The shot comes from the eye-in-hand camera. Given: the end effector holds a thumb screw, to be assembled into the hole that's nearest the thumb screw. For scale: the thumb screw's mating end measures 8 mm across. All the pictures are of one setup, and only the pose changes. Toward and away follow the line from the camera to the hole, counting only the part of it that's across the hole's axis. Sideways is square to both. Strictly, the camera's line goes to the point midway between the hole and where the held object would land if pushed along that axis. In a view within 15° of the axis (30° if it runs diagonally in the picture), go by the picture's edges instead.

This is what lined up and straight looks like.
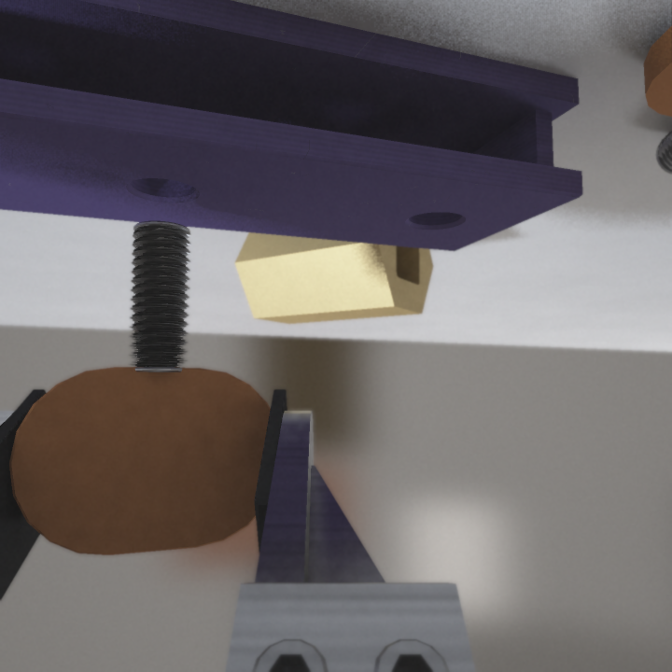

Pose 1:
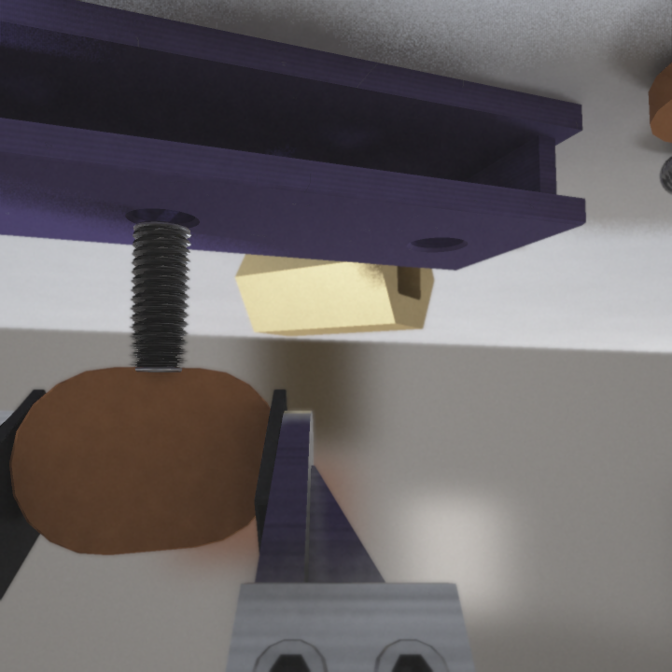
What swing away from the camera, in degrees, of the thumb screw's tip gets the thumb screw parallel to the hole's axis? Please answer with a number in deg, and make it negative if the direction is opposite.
0
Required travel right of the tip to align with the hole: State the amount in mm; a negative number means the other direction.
+0.1
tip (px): (162, 228)
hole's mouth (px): (163, 219)
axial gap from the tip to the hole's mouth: 1.2 mm

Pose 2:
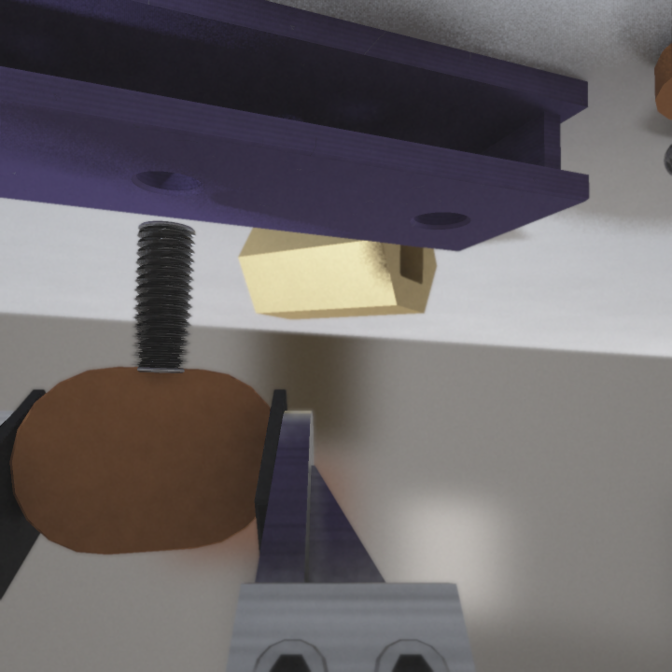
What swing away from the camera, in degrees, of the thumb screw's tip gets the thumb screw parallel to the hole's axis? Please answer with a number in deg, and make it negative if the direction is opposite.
0
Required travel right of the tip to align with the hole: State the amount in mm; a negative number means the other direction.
-0.1
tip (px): (167, 228)
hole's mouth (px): (168, 184)
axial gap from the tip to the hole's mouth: 6.3 mm

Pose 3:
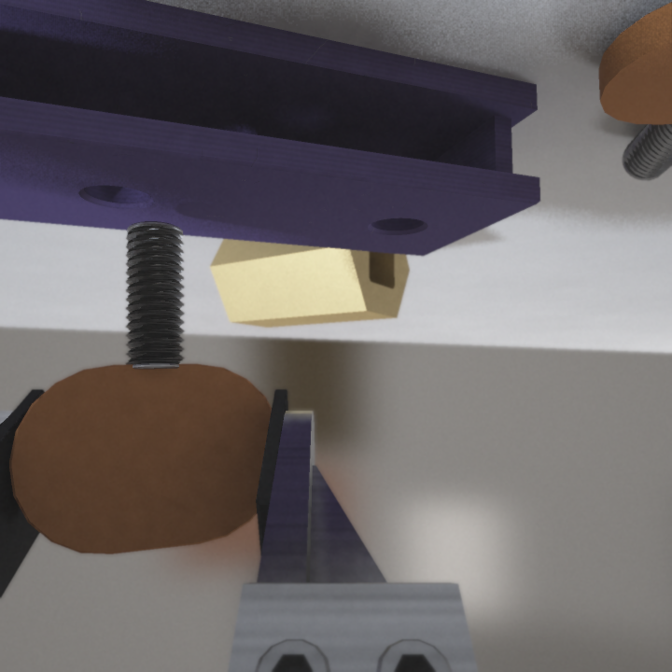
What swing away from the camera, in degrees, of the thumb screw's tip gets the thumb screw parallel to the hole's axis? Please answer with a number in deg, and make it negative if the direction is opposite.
-4
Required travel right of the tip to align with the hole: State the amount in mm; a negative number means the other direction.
-5.2
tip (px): (155, 230)
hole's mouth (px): (117, 197)
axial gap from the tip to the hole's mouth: 4.0 mm

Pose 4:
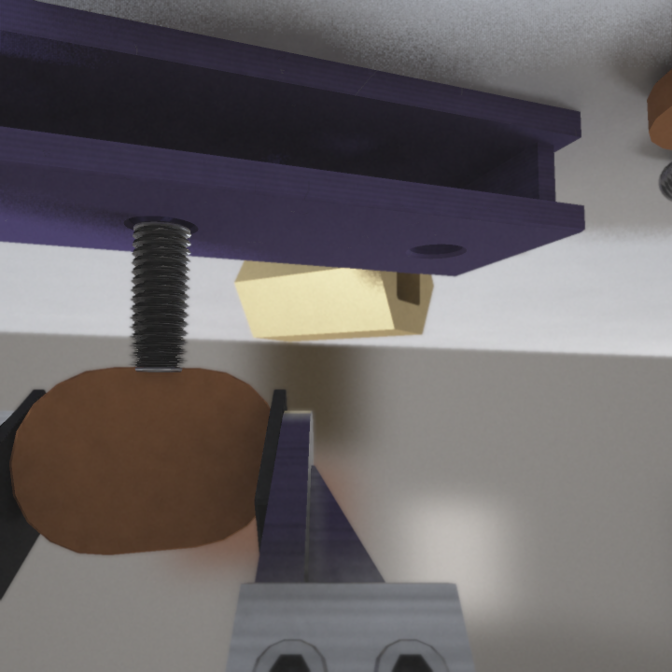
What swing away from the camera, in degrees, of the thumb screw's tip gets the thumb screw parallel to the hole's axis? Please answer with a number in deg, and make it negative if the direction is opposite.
0
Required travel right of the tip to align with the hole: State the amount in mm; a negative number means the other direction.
-0.1
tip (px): (162, 228)
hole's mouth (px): (161, 226)
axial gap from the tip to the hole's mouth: 0.2 mm

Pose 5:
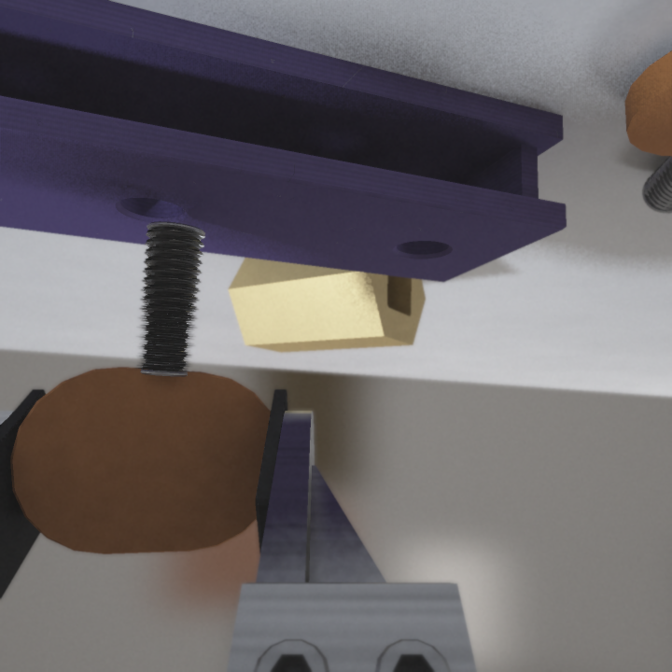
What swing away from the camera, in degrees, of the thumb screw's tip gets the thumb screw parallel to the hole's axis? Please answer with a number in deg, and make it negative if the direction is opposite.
+7
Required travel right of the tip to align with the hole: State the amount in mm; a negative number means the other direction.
-3.4
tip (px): (176, 228)
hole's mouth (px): (152, 211)
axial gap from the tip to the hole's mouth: 3.3 mm

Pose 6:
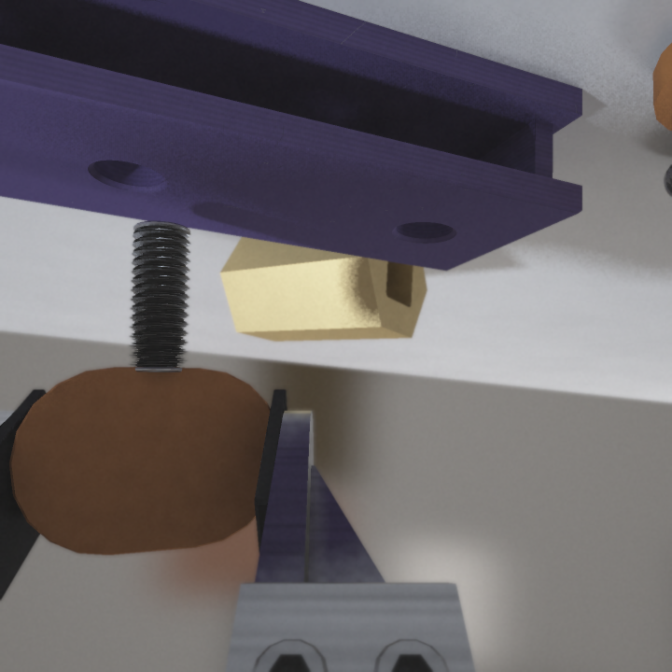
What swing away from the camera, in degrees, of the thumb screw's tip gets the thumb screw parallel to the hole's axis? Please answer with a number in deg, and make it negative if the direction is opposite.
+2
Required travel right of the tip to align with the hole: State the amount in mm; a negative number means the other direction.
-5.0
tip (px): (162, 228)
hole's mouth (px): (128, 177)
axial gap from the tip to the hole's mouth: 4.6 mm

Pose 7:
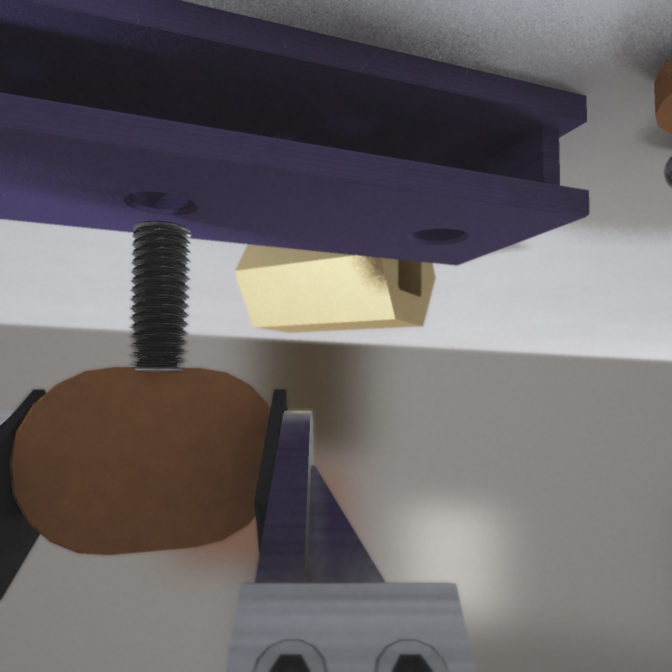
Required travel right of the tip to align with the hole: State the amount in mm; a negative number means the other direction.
-0.3
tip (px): (162, 228)
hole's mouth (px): (161, 204)
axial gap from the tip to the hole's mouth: 3.0 mm
